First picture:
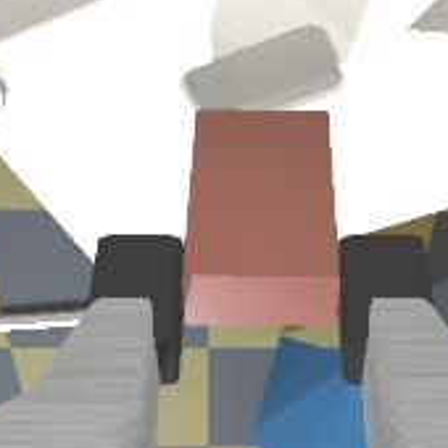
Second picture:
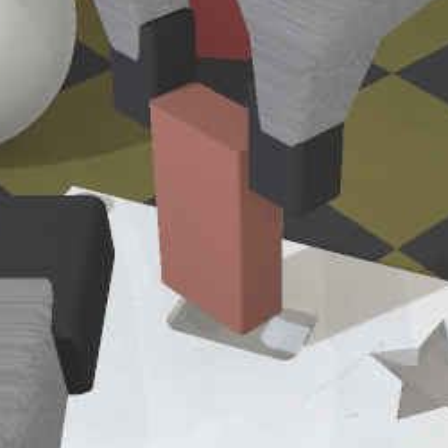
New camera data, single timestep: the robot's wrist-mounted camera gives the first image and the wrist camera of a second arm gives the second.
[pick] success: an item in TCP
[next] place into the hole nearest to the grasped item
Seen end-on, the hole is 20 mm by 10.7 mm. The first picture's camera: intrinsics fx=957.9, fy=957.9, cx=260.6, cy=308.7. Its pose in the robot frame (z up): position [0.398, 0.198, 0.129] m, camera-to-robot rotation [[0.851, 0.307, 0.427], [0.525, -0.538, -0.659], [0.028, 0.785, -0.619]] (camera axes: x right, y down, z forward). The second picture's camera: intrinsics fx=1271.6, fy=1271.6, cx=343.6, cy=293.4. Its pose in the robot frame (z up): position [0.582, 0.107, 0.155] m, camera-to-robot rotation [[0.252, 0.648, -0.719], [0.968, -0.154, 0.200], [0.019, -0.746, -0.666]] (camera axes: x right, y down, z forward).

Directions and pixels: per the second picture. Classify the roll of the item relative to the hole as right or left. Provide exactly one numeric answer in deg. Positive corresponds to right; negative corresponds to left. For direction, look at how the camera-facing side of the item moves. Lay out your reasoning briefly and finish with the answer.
Across its tip, its midline runs from (199, 308) to (242, 283)
Matched to the hole, that would run from (209, 312) to (233, 279)
So it's rolled about 23° left
So: -23
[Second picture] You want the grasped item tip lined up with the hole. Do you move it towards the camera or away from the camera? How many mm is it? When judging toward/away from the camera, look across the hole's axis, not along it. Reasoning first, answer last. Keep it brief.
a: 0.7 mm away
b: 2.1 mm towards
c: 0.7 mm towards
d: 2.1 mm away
The second picture: tip at (221, 296), hole at (243, 318)
The first picture: tip at (262, 135), hole at (263, 81)
Let g be the gap along the axis, d the offset away from the second picture's camera, and s the offset to the right in the second picture
s ≈ -3.0 mm
In the second picture it looks 3.4 mm out along the axis: 0.73 g + 0.68 d + 0.01 s = 3.4
In the first picture it looks 7.0 mm out along the axis: 0.62 g - 0.53 d - 0.58 s = 7.0
Solving: g = 6.7 mm, d = -2.1 mm
So: d
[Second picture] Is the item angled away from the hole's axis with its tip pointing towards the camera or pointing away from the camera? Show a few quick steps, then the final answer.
If it were straight, the item would be seen about 48° from end-on
It's seen about 52° from end-on
Its tail end leans 52 - 48 = 4° away from the camera, so its tip points towards the camera
So: towards
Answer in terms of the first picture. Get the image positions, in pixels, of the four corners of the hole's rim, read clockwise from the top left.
(179, 77), (318, 24), (346, 85), (213, 132)
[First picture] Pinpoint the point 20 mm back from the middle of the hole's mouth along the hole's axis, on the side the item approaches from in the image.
(268, 186)
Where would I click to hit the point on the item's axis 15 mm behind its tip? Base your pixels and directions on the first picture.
(261, 211)
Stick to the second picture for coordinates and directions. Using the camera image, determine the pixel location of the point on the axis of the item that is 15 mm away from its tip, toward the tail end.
(218, 210)
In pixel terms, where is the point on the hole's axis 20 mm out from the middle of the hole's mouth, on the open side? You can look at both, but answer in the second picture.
(238, 213)
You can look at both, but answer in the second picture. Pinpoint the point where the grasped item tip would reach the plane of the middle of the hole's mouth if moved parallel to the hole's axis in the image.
(223, 329)
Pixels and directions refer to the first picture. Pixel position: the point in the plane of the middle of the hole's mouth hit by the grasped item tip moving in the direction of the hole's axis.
(260, 102)
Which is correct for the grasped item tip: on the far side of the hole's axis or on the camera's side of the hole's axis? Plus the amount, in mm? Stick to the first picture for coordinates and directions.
3.6 mm to the far side
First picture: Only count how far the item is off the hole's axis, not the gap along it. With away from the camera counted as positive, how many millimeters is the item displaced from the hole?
3.6 mm
